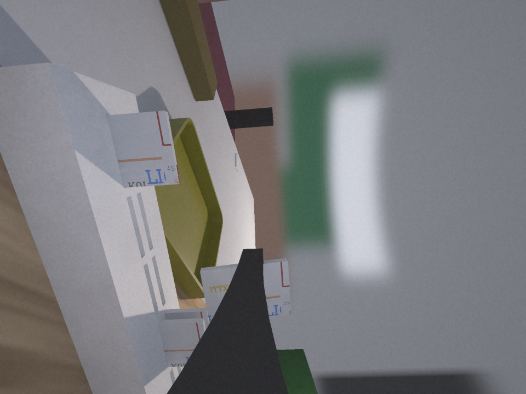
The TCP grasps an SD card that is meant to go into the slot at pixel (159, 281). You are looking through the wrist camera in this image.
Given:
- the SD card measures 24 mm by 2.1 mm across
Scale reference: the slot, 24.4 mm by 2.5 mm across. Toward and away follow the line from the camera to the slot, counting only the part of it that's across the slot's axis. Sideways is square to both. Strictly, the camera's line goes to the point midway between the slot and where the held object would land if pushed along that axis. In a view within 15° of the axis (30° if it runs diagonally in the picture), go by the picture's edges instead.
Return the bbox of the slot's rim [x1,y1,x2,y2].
[151, 255, 165, 306]
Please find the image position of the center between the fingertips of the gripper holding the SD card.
(255, 286)
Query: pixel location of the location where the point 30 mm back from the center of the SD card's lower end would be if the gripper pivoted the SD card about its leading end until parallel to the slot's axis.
(285, 294)
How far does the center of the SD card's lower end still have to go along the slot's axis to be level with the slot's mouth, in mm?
24.3 mm
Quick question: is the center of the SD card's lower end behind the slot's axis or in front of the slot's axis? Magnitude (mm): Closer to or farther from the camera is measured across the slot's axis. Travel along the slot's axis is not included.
in front, 9.7 mm
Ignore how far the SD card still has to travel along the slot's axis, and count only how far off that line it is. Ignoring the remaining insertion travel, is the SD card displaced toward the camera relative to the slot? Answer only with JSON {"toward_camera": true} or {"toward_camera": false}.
{"toward_camera": true}
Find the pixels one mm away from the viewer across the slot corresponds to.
1.2
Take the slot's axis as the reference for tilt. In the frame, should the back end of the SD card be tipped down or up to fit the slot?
down
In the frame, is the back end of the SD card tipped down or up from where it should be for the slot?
up
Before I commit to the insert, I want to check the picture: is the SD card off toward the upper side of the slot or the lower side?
It's off toward the lower side in the picture.
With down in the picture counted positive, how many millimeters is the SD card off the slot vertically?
6.8 mm
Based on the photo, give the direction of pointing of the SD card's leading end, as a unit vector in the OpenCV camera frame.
[-0.99, 0.10, -0.06]
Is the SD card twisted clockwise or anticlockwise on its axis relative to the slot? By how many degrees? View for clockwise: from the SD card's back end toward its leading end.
0°
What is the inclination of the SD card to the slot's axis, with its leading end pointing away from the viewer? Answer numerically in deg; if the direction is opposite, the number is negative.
-4
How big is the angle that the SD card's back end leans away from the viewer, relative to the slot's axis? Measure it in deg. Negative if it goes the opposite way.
4
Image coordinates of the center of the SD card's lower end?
(205, 297)
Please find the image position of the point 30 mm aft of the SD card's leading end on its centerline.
(284, 287)
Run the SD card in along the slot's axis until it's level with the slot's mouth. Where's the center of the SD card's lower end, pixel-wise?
(142, 300)
